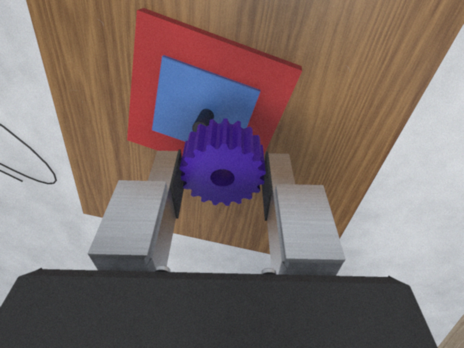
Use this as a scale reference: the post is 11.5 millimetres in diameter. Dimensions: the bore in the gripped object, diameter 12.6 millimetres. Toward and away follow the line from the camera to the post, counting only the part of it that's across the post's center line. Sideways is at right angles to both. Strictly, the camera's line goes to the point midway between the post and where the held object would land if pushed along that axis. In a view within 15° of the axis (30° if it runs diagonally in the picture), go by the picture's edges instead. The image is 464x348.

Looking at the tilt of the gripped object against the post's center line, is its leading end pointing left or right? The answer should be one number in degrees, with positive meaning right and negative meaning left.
-10

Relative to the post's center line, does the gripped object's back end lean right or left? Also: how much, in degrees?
right, 10 degrees

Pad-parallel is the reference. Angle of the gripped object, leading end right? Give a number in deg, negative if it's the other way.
0

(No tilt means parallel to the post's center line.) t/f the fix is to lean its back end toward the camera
true

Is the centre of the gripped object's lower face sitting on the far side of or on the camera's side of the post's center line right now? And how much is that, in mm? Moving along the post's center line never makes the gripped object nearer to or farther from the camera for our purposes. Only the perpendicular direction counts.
camera's side, 20.1 mm

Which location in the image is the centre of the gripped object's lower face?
[223, 151]

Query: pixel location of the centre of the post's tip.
[199, 129]

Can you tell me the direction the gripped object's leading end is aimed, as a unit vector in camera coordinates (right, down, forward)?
[0.01, -0.69, 0.72]

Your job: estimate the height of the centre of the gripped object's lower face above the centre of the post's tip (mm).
42.7 mm

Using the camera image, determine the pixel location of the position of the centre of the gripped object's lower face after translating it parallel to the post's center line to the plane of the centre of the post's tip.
[235, 118]
